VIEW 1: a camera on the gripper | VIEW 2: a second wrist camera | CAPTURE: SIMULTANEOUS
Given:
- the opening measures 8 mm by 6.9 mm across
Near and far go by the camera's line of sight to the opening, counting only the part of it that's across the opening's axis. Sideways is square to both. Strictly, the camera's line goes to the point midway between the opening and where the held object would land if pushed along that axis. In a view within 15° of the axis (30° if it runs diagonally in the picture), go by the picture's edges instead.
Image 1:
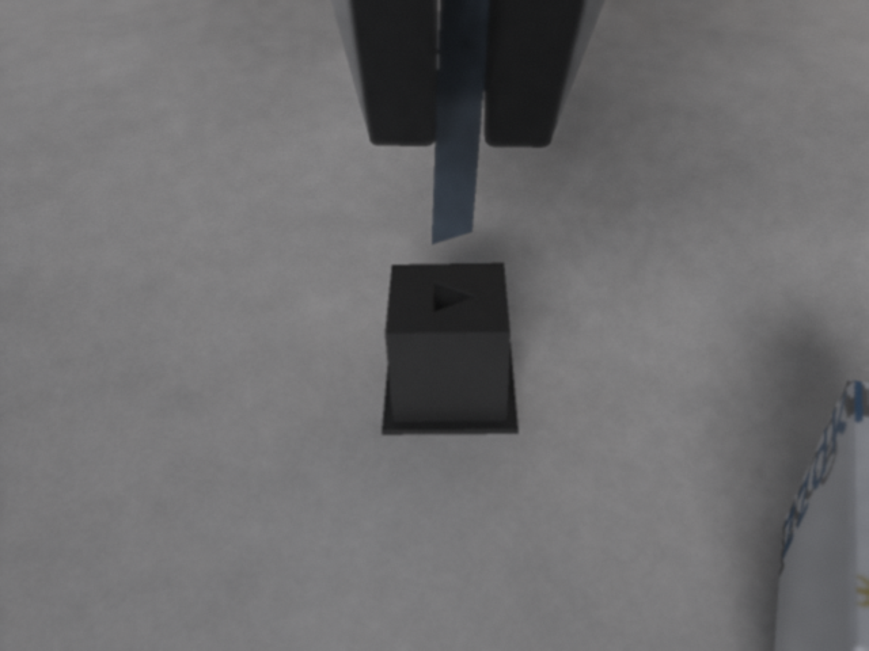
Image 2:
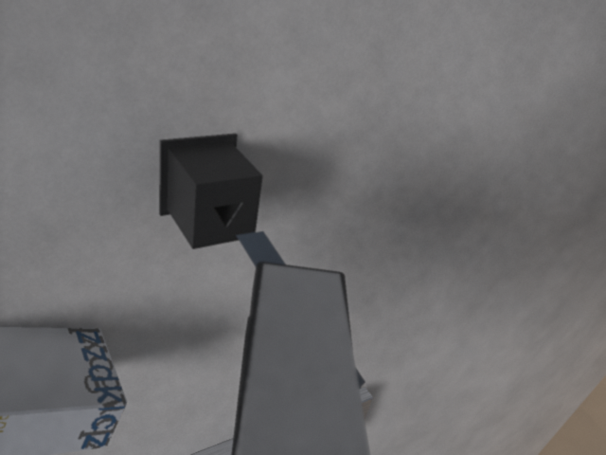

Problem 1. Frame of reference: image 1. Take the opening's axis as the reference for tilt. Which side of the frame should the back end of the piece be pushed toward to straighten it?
Left
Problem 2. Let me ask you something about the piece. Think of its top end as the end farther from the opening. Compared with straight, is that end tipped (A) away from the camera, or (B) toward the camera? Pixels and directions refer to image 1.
B
